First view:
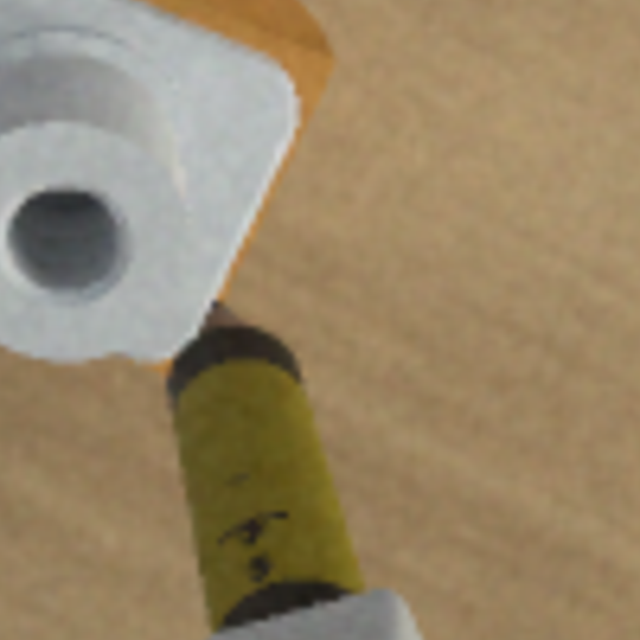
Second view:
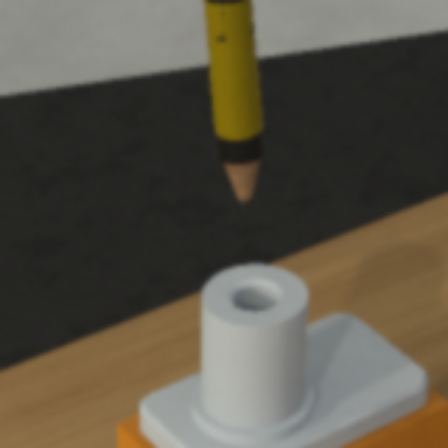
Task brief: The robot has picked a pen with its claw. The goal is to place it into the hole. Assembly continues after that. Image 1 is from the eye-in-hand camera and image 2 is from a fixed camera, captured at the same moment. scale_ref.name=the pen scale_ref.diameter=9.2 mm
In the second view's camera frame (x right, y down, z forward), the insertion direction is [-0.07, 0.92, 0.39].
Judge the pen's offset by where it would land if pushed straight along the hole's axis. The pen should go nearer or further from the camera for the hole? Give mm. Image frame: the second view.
Further, 11.7 mm.
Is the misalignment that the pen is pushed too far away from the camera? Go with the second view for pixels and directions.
No
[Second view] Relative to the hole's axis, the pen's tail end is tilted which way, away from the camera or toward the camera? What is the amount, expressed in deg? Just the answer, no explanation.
away, 1°
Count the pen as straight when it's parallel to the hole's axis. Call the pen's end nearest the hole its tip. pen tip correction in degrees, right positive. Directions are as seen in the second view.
-5
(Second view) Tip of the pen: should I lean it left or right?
Left.
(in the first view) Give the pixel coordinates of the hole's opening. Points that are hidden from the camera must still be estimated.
[63, 243]
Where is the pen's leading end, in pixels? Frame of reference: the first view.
[216, 306]
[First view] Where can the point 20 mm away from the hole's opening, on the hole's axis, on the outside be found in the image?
[64, 321]
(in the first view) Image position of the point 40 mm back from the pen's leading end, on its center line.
[280, 577]
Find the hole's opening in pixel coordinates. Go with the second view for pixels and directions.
[255, 294]
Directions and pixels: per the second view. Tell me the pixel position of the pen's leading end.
[246, 211]
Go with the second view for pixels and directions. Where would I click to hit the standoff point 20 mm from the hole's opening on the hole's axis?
[256, 213]
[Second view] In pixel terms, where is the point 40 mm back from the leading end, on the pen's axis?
[230, 31]
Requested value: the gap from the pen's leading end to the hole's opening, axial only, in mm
28.1 mm
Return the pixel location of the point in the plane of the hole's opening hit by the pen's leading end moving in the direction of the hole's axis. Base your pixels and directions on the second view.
[244, 329]
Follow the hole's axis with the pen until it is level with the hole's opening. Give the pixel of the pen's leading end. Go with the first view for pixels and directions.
[195, 198]
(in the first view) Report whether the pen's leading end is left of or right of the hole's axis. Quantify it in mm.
right, 11.5 mm
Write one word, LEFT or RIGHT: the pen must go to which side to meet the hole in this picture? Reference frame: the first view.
LEFT
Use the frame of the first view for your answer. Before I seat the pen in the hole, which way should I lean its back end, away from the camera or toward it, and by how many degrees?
Toward the camera, by 5 degrees.
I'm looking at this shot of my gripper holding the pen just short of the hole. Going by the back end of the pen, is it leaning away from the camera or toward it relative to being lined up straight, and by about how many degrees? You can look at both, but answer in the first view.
Away from the camera, 5°
